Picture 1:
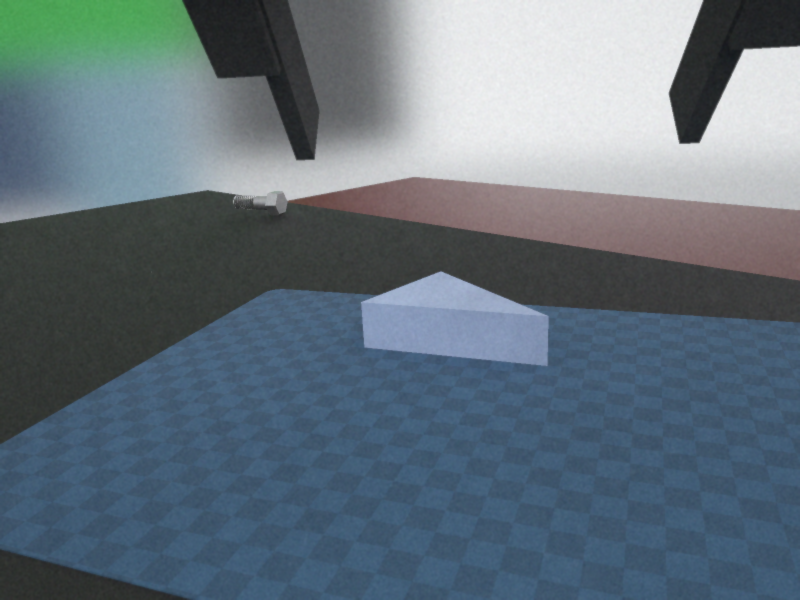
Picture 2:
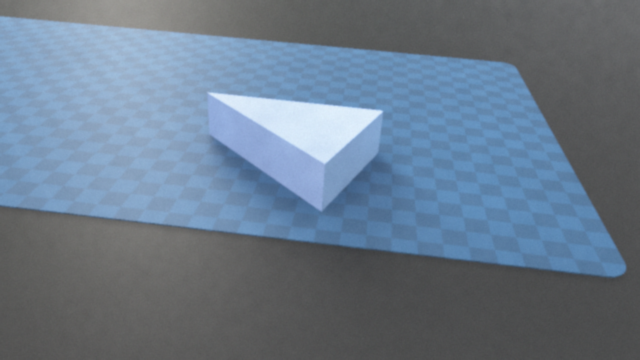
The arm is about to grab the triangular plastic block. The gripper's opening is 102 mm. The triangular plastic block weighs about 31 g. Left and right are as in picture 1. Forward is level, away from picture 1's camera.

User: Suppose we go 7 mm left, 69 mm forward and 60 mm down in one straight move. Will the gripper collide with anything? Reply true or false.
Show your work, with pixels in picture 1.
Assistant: Path of the gripper's tip: [490, 129] to [452, 266]
Height above the table: 87 mm to 27 mm
Nothing is in the way.
Answer: false
